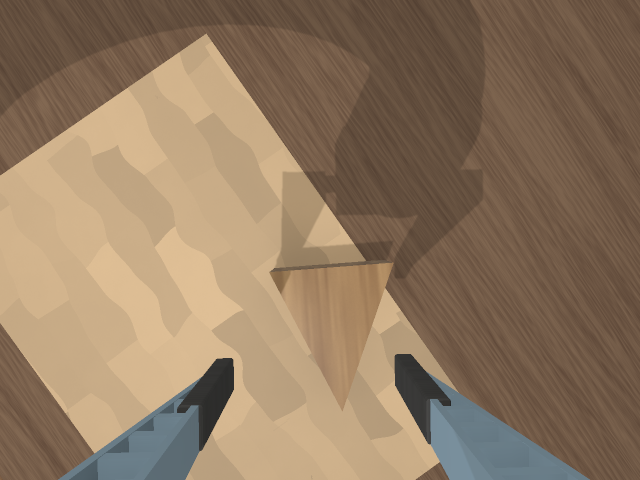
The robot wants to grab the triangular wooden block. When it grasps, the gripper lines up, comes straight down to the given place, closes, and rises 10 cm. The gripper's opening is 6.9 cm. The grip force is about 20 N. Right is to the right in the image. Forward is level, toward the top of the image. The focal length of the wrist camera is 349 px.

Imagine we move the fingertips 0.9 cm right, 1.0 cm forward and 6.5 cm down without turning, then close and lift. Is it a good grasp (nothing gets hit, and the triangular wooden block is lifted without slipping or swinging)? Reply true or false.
true

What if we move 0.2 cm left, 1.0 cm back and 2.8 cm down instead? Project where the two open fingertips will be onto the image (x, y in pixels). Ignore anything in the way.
(243, 371) and (378, 368)

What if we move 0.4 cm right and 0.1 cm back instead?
(244, 375) and (404, 371)

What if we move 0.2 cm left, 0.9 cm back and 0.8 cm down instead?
(233, 386) and (385, 382)

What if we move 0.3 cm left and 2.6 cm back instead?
(226, 435) and (387, 430)

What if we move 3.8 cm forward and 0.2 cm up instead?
(232, 285) and (395, 282)
